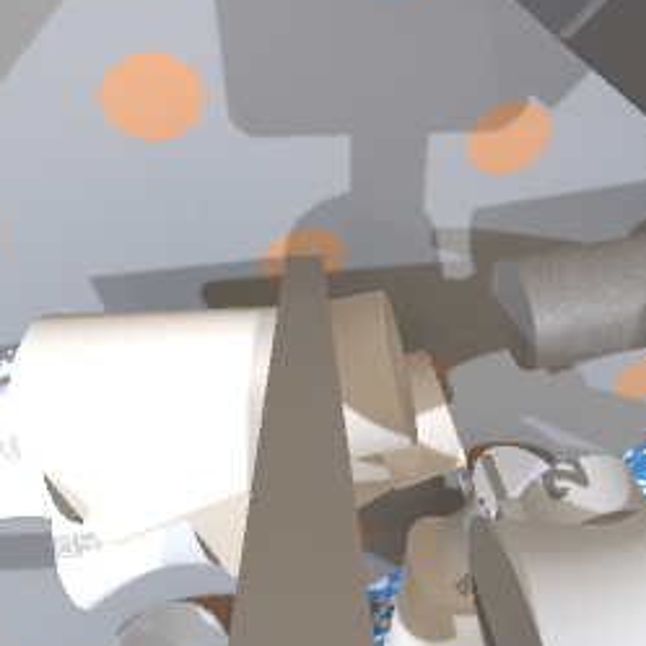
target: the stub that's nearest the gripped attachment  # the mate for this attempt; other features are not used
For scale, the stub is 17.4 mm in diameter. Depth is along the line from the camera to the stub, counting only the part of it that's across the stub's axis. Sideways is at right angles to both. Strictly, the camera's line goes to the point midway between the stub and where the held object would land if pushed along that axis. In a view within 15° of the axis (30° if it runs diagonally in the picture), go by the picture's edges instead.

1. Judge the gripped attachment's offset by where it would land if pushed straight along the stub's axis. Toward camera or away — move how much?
9.3 mm toward the camera.

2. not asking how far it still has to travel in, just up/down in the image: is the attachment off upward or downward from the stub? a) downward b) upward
a

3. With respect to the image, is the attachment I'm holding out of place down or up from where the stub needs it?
down

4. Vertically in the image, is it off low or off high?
Low

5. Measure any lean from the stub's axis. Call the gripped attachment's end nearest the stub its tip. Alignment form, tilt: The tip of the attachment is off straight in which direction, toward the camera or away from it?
The tip is off straight by 15° toward the camera.
